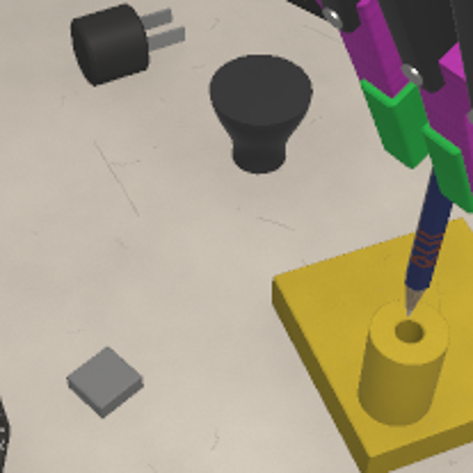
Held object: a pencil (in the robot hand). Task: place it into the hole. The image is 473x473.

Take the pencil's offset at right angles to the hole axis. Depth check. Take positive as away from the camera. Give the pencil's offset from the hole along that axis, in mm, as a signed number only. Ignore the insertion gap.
-14.9
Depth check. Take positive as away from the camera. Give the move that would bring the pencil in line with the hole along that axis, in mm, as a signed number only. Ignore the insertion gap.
+14.9
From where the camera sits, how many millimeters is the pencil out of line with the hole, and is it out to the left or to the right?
1.3 mm, to the left
